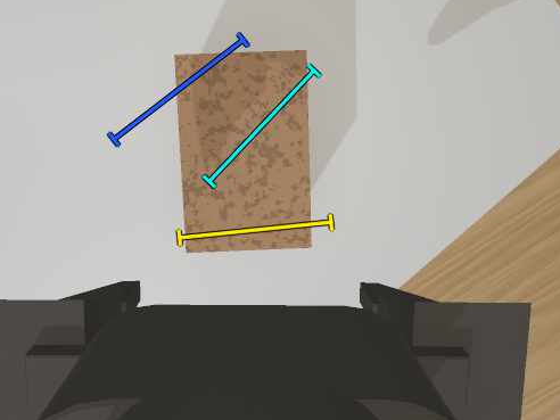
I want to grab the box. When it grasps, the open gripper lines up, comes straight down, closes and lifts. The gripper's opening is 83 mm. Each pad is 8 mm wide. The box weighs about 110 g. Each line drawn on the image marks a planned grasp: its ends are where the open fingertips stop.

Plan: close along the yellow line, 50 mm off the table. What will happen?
It's held firmly, and lifts cleanly.
